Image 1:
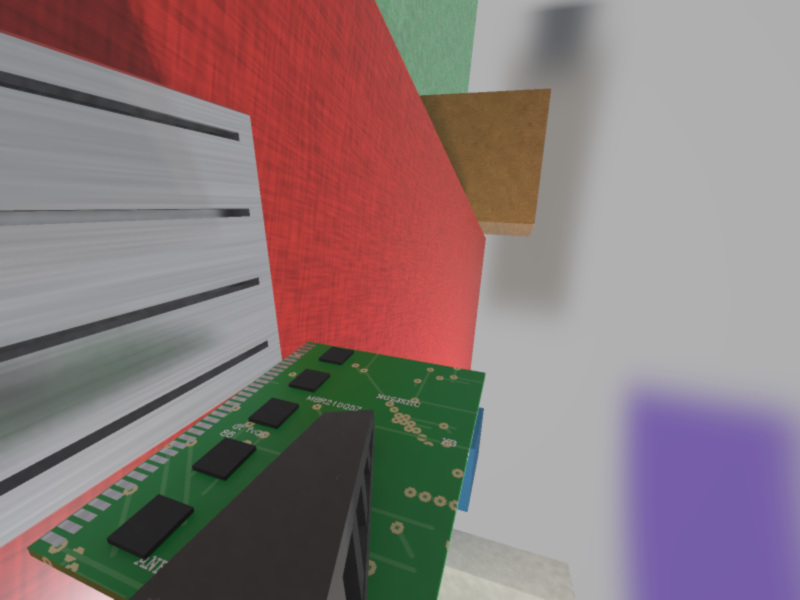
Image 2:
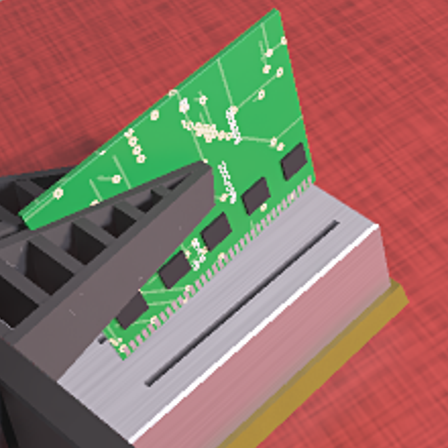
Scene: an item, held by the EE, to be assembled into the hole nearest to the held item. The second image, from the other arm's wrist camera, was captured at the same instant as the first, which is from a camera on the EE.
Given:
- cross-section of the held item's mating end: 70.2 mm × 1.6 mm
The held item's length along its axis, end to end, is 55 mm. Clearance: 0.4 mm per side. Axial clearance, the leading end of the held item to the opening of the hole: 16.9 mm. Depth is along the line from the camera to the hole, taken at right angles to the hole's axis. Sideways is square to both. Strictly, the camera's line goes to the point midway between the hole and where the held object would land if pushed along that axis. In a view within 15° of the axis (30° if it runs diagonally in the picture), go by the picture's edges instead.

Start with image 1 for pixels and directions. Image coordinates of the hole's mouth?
[174, 394]
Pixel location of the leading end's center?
[222, 406]
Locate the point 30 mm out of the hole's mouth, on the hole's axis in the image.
[276, 410]
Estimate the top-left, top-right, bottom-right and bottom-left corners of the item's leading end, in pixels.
[38, 537], [305, 343], [305, 347], [41, 546]
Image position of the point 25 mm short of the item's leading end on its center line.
[319, 432]
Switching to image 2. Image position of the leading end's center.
[223, 264]
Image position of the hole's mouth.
[246, 298]
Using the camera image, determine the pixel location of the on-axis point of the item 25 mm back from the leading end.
[197, 201]
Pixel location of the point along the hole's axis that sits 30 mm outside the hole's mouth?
[214, 225]
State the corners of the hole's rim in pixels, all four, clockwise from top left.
[145, 381], [332, 220], [338, 224], [150, 386]
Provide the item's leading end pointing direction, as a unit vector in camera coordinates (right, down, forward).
[0.05, 0.50, 0.86]
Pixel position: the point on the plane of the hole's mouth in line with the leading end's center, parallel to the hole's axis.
[241, 303]
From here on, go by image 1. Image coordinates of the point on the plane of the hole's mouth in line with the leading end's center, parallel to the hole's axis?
[167, 397]
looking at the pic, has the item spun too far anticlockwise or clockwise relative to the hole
anticlockwise
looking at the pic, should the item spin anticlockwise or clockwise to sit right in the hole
clockwise
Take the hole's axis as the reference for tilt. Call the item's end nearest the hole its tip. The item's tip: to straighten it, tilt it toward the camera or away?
Away, by 2°.
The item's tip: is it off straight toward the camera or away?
Toward, by 2°.
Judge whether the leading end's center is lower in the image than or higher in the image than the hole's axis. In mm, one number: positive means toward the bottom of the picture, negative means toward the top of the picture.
1
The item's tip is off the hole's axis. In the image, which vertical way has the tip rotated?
Up
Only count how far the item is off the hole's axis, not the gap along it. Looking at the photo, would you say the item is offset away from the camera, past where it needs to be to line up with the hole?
No
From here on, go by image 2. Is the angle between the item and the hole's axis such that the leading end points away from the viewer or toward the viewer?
away
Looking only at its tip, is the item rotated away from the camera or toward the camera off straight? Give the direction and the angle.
Away from the camera, 5°
